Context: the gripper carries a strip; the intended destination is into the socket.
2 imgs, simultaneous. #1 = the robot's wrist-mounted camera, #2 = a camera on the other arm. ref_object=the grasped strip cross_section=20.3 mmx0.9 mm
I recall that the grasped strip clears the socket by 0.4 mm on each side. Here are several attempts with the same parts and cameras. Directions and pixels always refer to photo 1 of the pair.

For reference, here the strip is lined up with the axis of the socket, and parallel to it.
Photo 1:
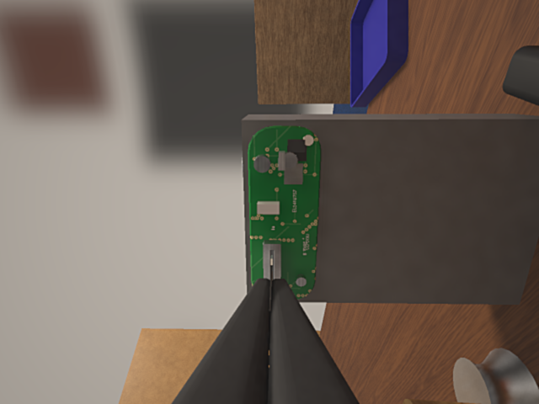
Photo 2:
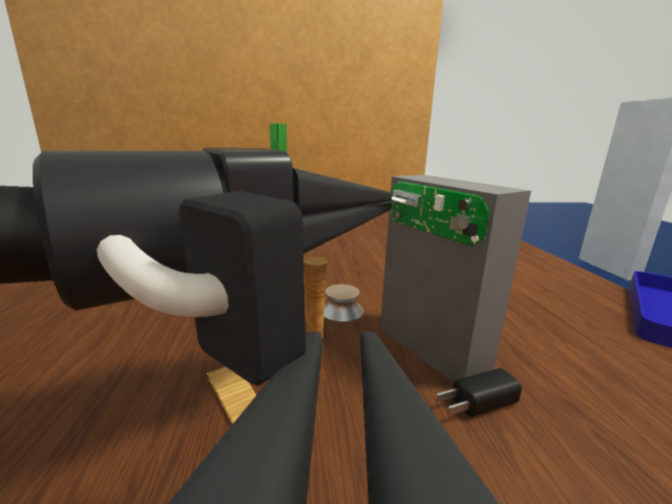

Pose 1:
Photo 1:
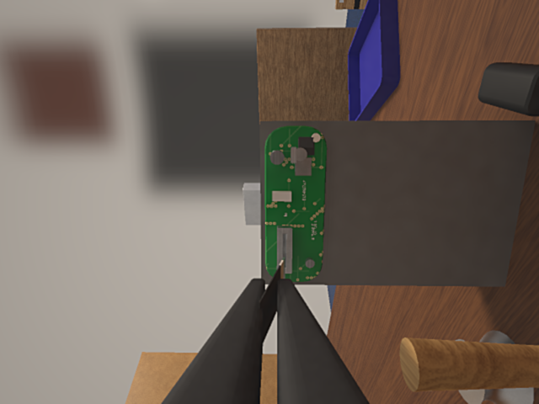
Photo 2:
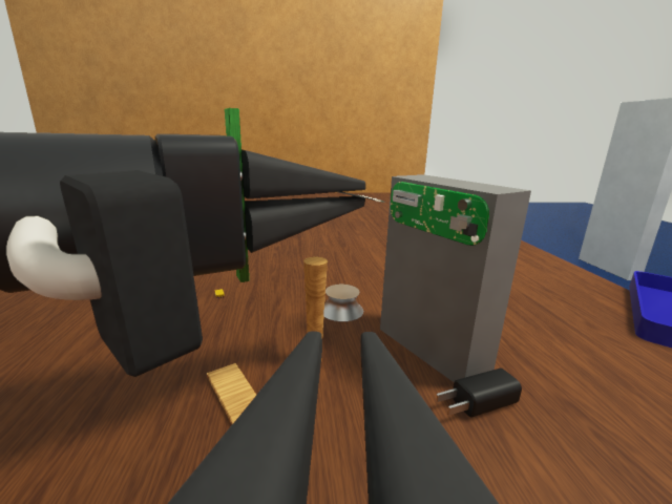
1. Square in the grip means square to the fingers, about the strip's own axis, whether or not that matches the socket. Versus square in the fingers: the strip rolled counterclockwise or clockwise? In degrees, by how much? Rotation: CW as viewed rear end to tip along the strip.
0°
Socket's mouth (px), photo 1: (284, 251)
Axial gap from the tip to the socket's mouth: 28.5 mm

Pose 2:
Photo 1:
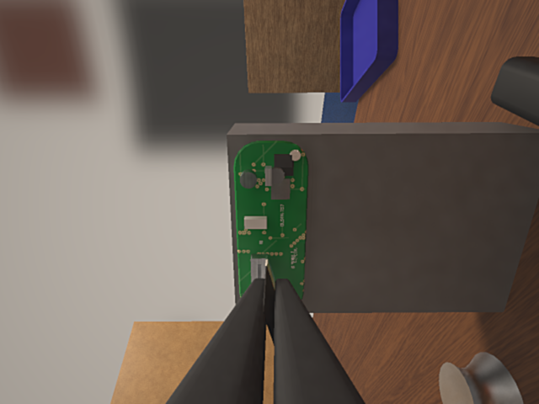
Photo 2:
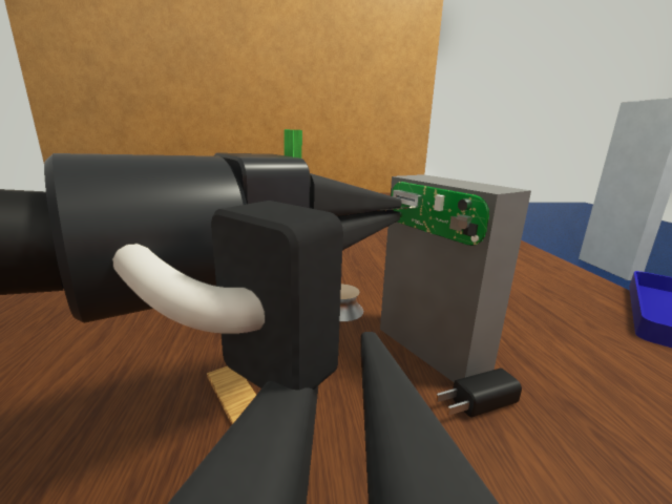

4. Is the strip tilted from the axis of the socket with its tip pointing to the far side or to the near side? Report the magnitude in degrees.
2° to the far side

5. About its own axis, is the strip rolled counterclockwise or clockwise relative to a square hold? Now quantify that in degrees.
15° counterclockwise
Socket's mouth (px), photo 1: (260, 282)
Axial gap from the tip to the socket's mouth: 0.6 mm
